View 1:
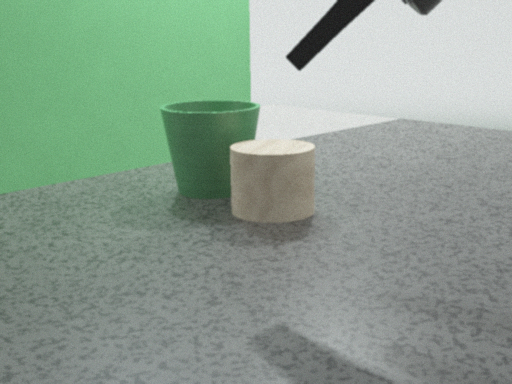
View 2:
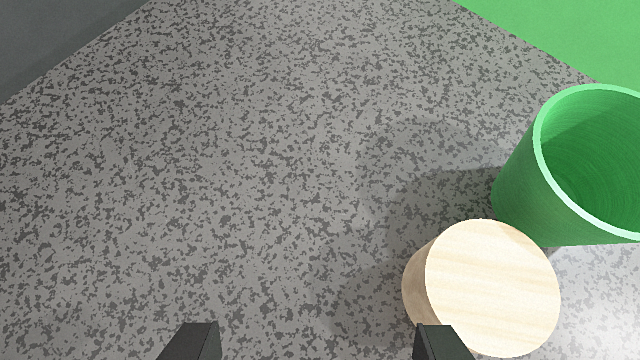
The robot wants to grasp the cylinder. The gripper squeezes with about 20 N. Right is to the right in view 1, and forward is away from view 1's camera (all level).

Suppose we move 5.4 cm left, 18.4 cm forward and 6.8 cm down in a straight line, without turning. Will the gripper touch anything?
Yes.
